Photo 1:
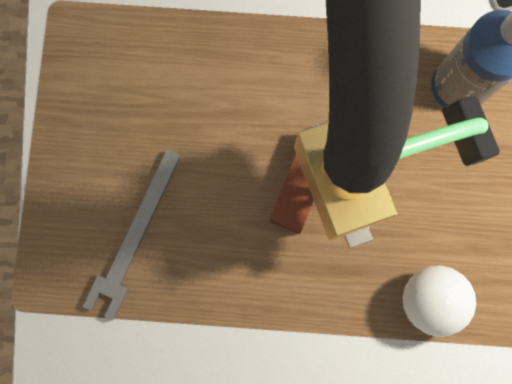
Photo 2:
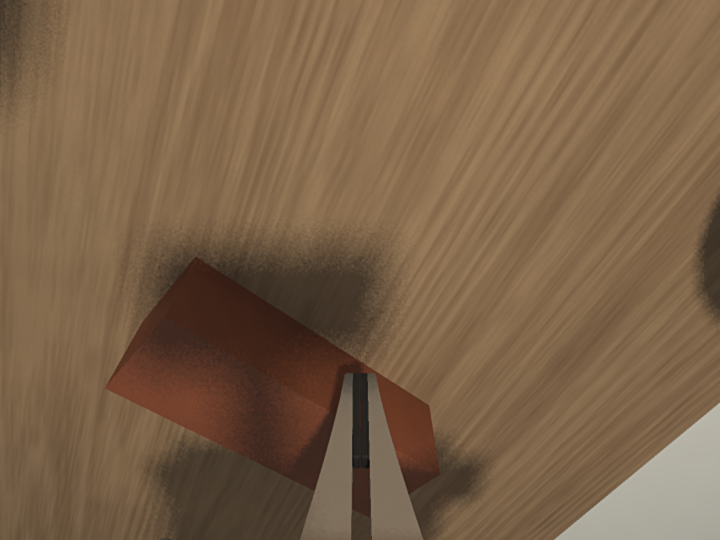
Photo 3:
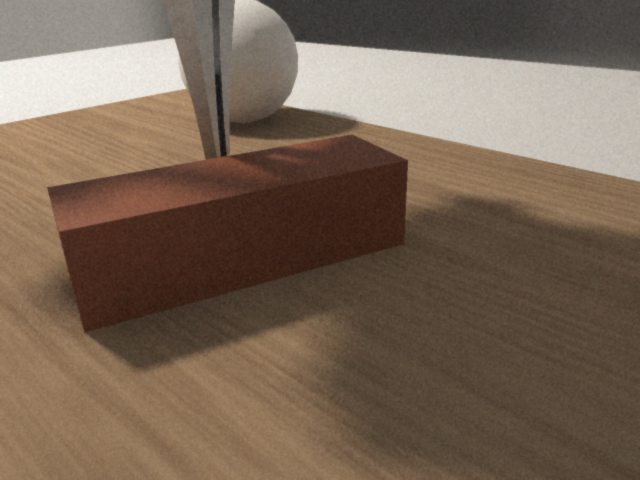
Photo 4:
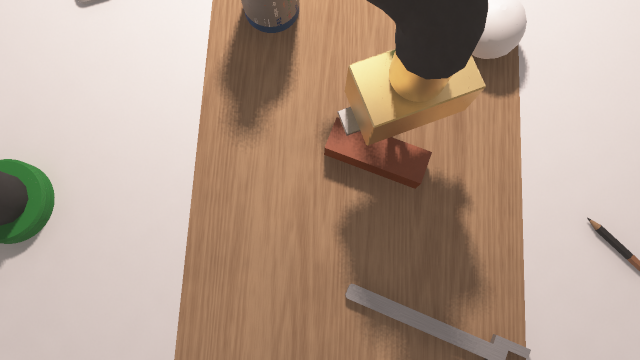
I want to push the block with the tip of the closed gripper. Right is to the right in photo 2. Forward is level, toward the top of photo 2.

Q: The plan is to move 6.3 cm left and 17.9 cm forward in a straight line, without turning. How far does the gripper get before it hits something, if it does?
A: About 5.4 cm
